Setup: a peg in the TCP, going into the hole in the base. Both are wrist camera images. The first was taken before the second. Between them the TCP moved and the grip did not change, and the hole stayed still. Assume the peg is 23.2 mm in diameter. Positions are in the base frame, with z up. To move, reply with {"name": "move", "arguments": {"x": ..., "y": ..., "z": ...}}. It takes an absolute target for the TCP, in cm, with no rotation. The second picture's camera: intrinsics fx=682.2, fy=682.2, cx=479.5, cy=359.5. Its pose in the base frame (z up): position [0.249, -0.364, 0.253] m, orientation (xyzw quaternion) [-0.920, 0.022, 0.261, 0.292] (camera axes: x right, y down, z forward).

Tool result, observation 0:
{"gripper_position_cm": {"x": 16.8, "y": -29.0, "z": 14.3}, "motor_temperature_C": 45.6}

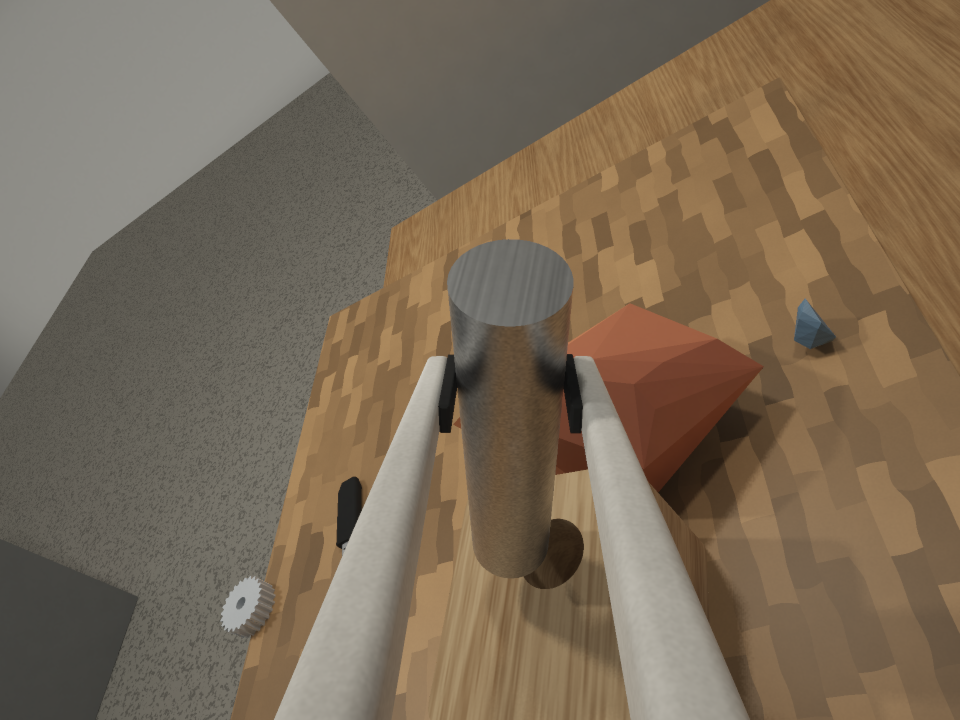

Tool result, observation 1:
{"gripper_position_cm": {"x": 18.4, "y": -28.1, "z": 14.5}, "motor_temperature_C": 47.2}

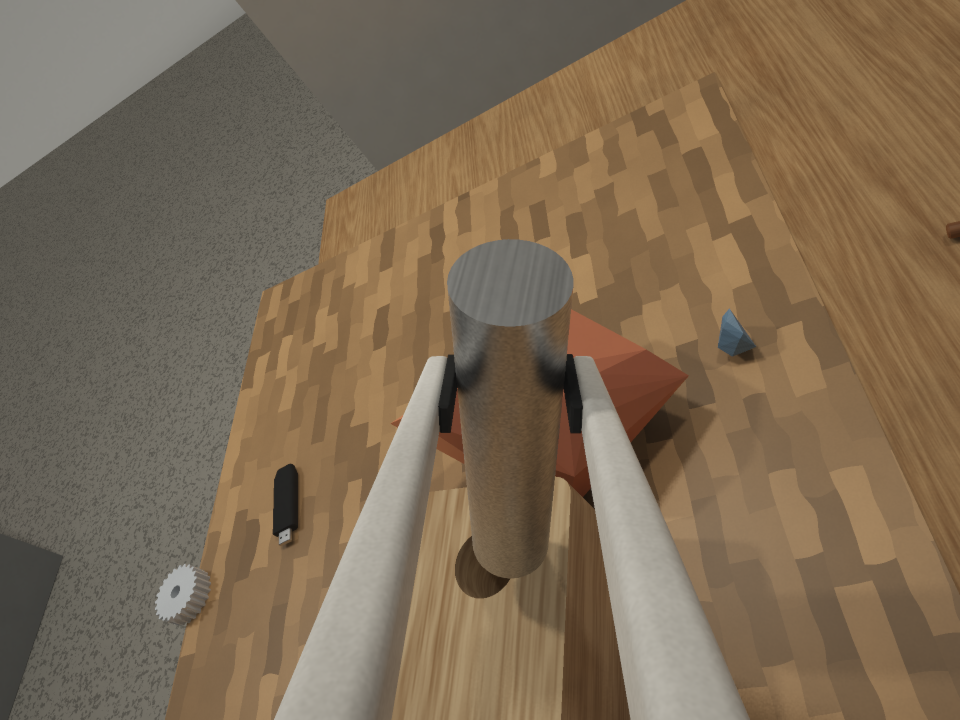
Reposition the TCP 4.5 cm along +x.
{"name": "move", "arguments": {"x": 22.9, "y": -28.1, "z": 14.5}}

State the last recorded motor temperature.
47.2 C
